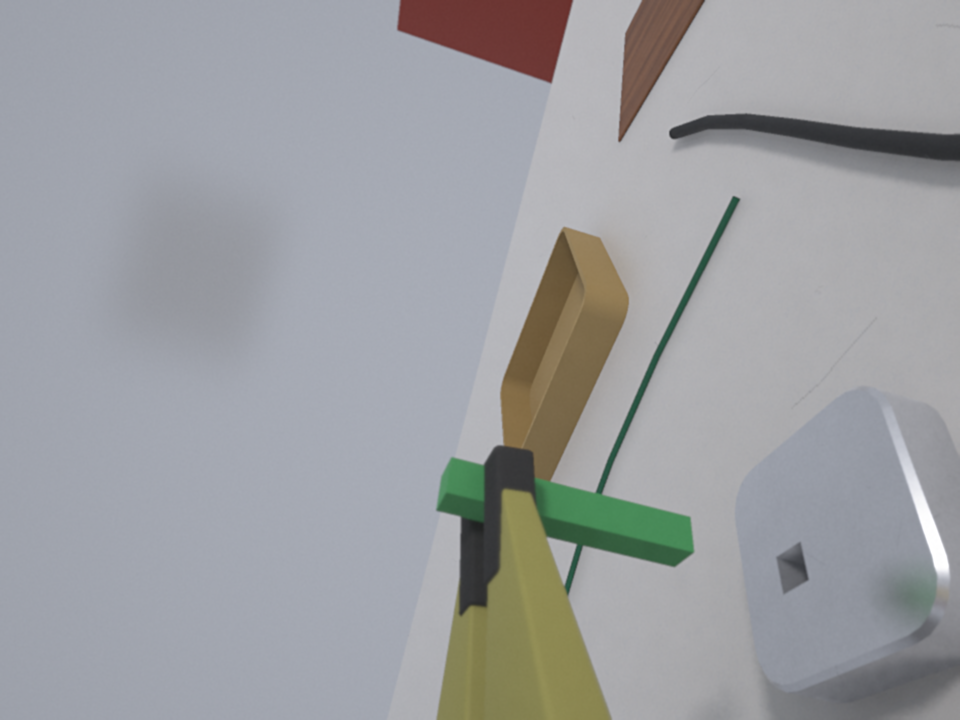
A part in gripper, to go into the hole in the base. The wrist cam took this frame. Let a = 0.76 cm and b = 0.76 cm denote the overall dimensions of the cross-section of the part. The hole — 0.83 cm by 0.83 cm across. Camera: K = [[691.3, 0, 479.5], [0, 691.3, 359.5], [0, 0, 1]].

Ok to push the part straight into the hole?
Yes. It's lined up and straight, so guide it straight in.
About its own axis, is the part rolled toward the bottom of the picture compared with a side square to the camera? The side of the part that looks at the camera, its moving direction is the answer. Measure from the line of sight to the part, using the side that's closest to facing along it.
no
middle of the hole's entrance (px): (791, 568)
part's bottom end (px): (682, 542)
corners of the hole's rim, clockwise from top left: (776, 557), (800, 541), (809, 580), (783, 594)
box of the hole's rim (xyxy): [776, 541, 809, 594]
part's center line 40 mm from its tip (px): (493, 495)
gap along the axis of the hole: 24.8 mm
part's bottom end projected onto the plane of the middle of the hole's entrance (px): (792, 568)
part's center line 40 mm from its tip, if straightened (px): (492, 496)
